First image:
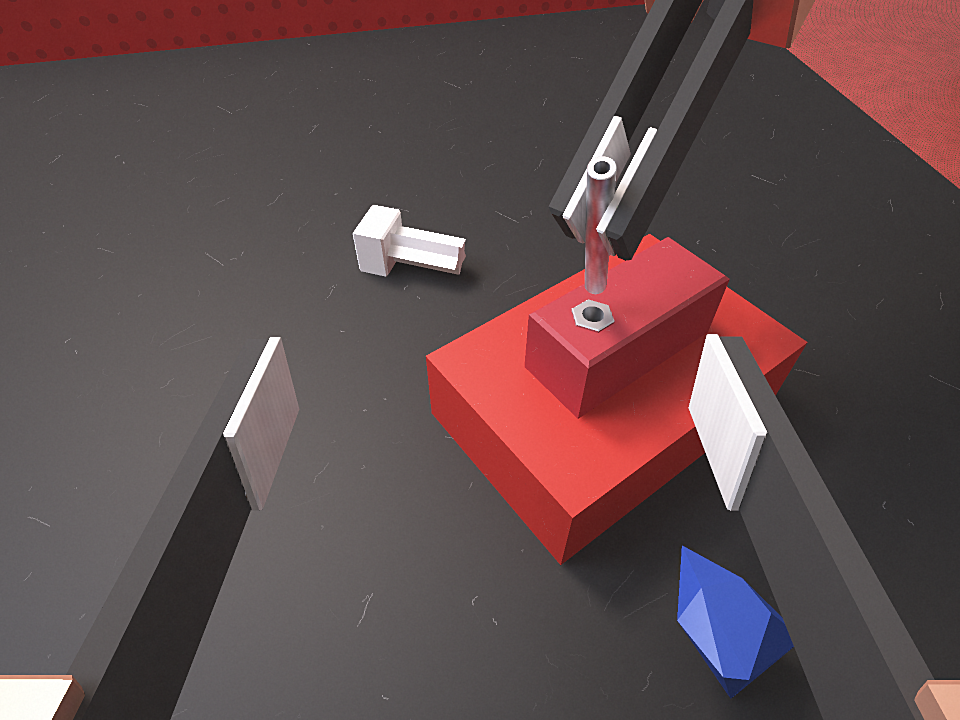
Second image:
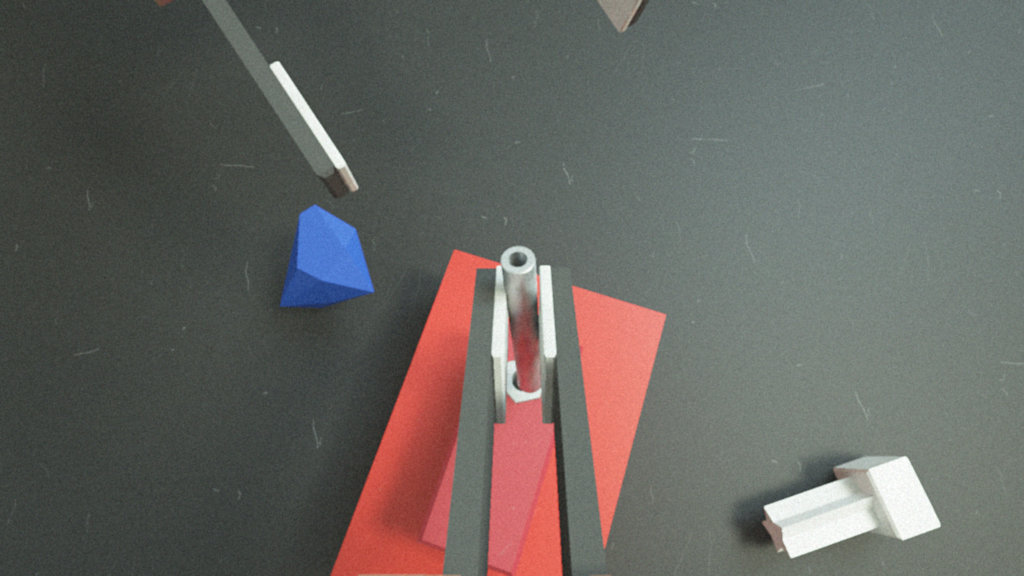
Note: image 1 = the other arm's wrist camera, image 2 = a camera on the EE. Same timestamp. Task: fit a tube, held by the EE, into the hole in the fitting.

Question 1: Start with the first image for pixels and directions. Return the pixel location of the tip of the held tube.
[595, 284]
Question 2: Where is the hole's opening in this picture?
[593, 314]
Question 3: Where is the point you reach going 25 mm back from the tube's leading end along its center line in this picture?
[597, 241]
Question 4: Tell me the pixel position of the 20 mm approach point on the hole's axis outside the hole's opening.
[602, 269]
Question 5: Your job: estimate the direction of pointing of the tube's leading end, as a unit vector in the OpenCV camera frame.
[0.14, 0.39, 0.91]
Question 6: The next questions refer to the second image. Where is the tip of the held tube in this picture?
[530, 381]
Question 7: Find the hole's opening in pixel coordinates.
[523, 379]
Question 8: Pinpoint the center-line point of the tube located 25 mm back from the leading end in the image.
[525, 338]
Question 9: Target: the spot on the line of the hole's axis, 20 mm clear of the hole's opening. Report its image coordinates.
[523, 370]
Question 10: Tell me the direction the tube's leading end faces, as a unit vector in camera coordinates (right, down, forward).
[0.07, 0.57, 0.82]
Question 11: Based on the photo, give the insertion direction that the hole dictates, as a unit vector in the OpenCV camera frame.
[0.02, 0.28, 0.96]
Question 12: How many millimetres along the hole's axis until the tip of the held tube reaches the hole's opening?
10.9 mm
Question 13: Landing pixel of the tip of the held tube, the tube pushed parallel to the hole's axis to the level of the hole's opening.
[529, 386]
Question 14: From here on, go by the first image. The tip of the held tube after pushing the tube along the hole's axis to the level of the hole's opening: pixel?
[591, 308]
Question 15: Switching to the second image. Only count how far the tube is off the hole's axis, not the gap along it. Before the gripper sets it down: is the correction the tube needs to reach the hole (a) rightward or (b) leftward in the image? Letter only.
b
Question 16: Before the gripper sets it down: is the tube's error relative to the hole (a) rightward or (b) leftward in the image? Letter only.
a
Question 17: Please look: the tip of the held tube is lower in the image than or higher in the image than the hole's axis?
Lower
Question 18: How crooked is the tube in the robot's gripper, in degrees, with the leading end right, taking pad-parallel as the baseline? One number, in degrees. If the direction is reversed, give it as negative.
3
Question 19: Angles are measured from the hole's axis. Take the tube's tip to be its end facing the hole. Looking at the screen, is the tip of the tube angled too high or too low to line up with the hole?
Too low
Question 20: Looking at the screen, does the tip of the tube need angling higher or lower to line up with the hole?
Higher
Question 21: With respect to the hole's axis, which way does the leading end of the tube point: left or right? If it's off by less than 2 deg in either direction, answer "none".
Right
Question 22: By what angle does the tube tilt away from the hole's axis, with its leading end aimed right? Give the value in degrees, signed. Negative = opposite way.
3
